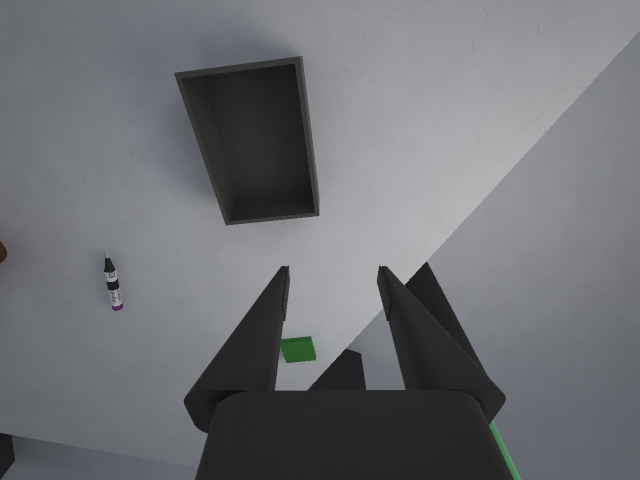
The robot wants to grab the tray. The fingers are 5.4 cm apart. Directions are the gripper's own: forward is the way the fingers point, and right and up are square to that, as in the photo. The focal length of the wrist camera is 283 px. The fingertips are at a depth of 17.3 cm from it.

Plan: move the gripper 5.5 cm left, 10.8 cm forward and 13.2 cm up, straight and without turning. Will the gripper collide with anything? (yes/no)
no

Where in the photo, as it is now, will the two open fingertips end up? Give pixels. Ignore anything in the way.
[210, 18] and [290, 19]

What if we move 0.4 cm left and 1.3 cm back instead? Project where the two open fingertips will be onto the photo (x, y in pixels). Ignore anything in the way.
[280, 288] and [374, 288]

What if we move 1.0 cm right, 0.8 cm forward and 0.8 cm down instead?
[306, 274] and [388, 274]
